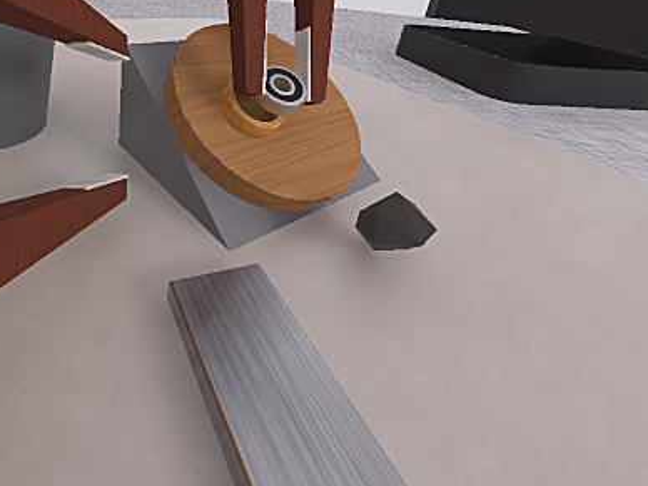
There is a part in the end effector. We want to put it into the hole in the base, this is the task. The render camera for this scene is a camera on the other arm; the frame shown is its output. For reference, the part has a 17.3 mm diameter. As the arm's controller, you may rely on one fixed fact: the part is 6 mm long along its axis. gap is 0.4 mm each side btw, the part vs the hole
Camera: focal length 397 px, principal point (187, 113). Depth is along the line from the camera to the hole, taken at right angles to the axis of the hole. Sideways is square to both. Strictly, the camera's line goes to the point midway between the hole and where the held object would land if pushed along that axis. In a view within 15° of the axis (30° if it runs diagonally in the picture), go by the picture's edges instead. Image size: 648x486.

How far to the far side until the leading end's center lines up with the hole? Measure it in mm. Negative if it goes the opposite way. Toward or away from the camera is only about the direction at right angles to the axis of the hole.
-3
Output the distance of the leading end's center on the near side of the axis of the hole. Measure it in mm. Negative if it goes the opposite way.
-3
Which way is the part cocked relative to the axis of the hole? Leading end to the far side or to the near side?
far side
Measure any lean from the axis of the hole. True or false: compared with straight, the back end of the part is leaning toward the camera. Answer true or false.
true
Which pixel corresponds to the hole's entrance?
(257, 100)
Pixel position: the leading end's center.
(275, 95)
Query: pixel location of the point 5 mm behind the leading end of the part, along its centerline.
(281, 85)
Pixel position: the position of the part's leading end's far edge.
(286, 82)
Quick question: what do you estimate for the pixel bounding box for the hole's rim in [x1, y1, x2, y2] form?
[234, 80, 279, 122]
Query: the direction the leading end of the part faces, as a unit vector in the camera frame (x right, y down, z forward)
[-0.24, 0.59, 0.77]
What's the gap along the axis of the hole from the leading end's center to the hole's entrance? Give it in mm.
4 mm
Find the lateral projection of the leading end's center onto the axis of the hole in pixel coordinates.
(263, 92)
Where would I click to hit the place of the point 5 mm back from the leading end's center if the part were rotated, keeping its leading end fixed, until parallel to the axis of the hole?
(283, 86)
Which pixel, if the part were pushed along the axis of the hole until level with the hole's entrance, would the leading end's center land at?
(268, 102)
